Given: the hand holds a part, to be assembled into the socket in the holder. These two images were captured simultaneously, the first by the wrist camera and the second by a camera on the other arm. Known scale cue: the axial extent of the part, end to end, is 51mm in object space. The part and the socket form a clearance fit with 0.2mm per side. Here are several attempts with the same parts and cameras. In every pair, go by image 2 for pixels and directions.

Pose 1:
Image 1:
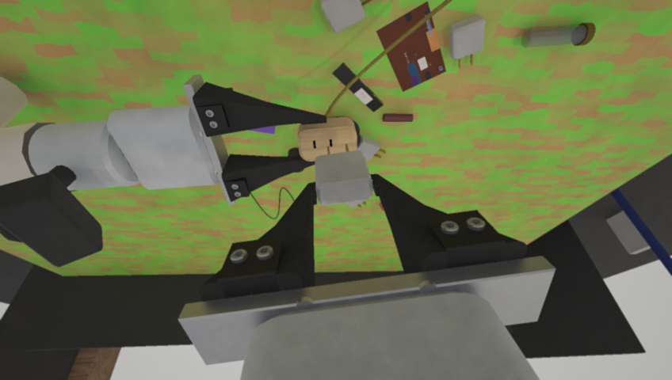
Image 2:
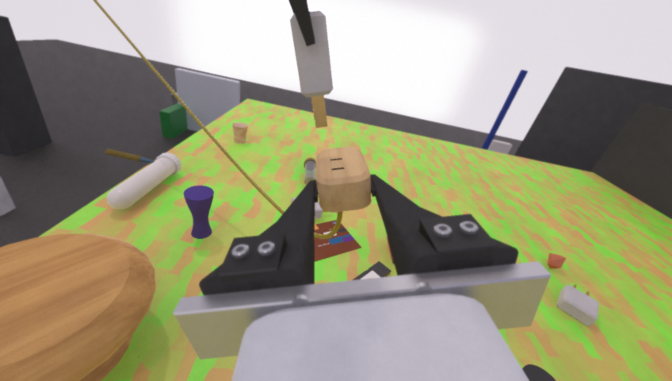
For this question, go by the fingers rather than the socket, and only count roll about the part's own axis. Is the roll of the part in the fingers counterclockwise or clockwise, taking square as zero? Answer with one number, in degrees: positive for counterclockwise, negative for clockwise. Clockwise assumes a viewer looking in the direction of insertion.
0

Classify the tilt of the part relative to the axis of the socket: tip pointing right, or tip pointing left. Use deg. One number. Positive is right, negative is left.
1

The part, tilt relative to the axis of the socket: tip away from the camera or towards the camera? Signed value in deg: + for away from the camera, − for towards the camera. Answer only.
-1

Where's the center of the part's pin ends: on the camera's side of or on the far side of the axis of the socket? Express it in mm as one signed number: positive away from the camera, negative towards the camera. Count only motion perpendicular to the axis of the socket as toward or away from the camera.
10.4

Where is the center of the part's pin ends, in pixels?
[320, 124]

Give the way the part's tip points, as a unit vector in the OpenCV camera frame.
[0.10, 0.87, 0.48]

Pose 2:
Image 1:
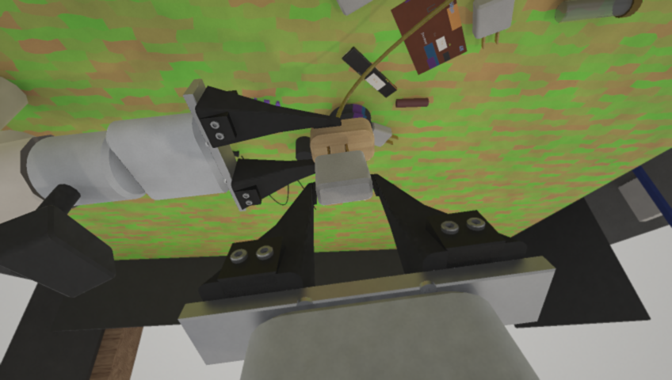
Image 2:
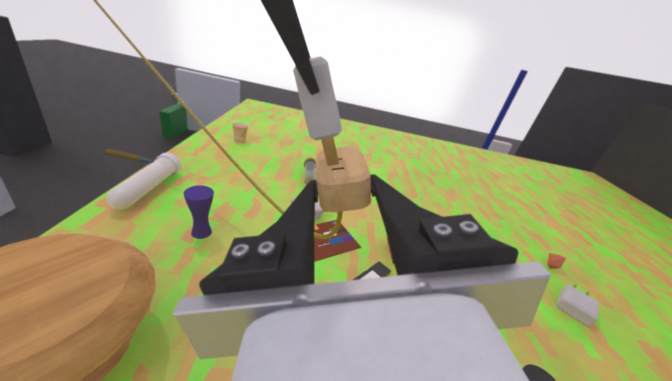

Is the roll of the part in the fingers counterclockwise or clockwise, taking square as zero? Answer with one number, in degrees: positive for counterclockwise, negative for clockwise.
0

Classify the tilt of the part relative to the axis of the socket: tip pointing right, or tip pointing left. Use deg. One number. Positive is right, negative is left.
6

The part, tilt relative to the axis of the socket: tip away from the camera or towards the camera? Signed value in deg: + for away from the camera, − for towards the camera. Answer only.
-1

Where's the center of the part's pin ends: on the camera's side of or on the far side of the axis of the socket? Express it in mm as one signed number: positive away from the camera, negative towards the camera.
-0.1

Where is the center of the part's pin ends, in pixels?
[332, 160]

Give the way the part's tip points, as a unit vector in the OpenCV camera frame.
[0.20, 0.86, 0.48]
